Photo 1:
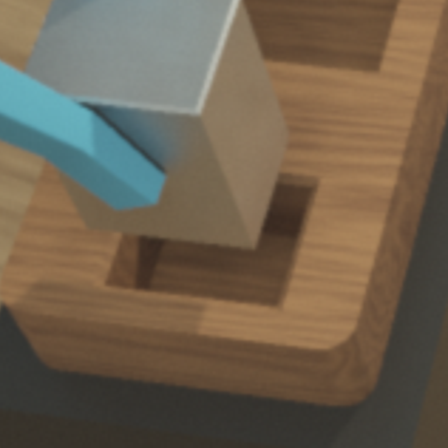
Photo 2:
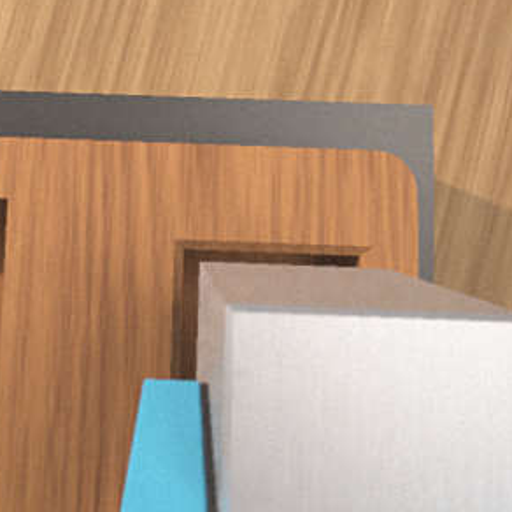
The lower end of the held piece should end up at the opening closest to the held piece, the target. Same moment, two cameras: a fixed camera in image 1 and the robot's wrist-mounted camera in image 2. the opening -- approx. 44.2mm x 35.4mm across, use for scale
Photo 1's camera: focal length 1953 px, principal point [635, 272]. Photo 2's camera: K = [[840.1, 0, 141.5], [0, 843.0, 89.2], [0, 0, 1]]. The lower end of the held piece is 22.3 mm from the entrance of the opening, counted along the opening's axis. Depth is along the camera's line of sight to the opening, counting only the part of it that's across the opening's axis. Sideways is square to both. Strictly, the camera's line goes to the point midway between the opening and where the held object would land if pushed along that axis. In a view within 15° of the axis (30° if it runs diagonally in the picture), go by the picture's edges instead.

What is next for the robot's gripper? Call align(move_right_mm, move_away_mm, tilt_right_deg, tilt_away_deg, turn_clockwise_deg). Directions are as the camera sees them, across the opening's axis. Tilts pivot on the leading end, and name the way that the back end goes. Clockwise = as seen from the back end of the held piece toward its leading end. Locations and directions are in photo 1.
align(-0.8, 0.9, 0, 0, 0)
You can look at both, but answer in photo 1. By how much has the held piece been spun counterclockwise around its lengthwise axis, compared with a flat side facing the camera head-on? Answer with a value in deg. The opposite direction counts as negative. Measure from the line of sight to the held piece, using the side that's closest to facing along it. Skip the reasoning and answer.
-35
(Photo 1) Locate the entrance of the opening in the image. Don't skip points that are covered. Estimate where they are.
[208, 231]
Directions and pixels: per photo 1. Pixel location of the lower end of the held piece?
[190, 183]
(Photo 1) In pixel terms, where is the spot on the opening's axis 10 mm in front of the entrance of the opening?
[198, 209]
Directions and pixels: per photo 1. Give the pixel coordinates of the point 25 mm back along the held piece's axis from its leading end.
[163, 123]
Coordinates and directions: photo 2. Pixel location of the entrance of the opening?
[271, 368]
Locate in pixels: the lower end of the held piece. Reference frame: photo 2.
[291, 389]
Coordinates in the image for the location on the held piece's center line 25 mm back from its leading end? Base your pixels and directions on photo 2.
[320, 431]
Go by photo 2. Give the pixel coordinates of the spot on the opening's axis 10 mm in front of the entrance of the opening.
[278, 380]
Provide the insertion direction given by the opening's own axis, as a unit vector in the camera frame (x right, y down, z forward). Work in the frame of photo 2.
[0.02, 0.12, 0.99]
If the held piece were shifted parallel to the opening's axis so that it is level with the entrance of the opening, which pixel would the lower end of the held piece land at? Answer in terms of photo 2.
[273, 362]
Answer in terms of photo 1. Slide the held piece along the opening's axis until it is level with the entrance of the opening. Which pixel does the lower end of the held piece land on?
[212, 233]
